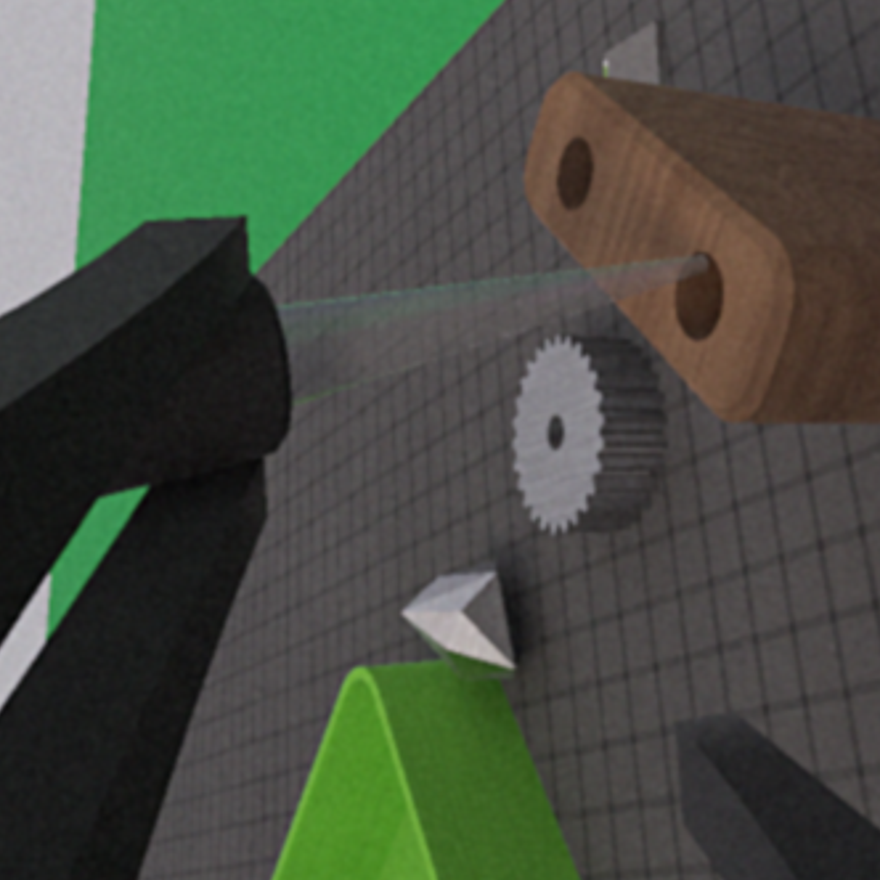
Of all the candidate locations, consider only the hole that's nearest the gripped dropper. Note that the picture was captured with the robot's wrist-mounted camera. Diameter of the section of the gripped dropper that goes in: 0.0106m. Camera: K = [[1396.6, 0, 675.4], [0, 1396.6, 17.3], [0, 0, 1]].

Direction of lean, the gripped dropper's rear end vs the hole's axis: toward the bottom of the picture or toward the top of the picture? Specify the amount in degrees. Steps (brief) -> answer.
Tip at [703, 263]
50 mm back along its center line: [307, 350]
If it were straight, that would be at [311, 231]
The difference has a component of 120.2 px toward the bottom of the picture
At about 9.7 px/mm, that's 120.2 / 9.7 = 12.4 mm
Its rear end leans asin(12.4 / 50) = 14° that way, so its tip points toward the top of the picture
Answer: down, 14 degrees
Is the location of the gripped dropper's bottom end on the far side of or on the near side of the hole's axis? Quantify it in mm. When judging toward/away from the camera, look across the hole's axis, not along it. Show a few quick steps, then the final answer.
Tip at [703, 263], hole at [698, 296]
Gap along the axis ≈ 1.3 mm
Pushed straight in, it lands at [712, 263]
Its miss has a component of 11.4 px to the near side
Scale that way ≈ 4.46 px/mm
Offset = 11.4 / 4.46 = 2.6 mm
Answer: near side, 2.6 mm
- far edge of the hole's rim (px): [675, 293]
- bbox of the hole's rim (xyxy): [674, 251, 723, 341]
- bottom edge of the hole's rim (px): [695, 341]
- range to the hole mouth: 17.9 cm
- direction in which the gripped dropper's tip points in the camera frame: [0.85, -0.09, 0.53]
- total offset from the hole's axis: 4.8 mm
